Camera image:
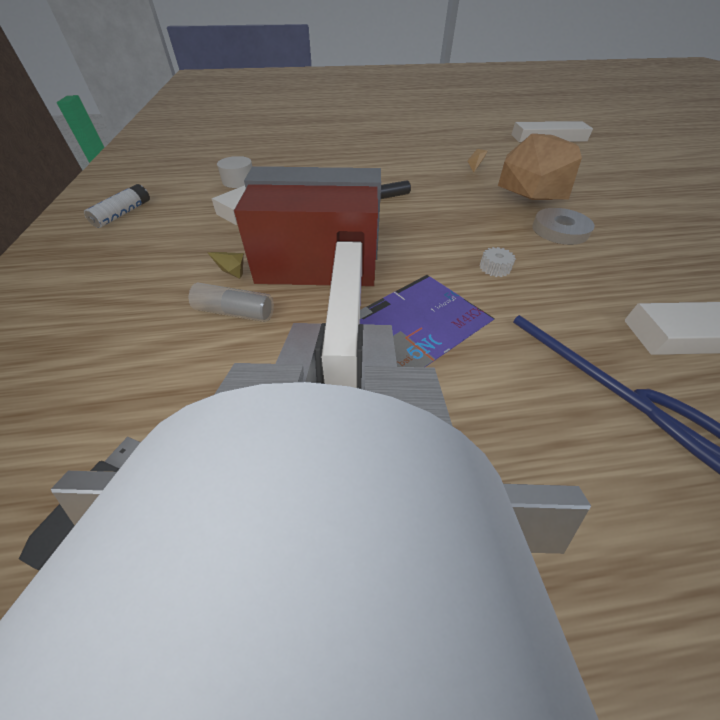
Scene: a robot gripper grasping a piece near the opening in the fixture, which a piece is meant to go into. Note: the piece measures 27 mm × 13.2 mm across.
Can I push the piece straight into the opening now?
Yes. It's lined up and straight, so push it straight in.
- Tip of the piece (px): (349, 264)
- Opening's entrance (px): (350, 254)
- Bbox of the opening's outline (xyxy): [336, 231, 364, 276]
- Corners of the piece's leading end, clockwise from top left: (336, 241), (361, 242), (361, 284), (338, 283)
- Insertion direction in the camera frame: [0.03, -0.76, 0.65]
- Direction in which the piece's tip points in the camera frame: [0.03, -0.75, 0.66]
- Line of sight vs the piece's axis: 34°
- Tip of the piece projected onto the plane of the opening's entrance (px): (350, 253)
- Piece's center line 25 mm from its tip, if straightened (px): (347, 292)
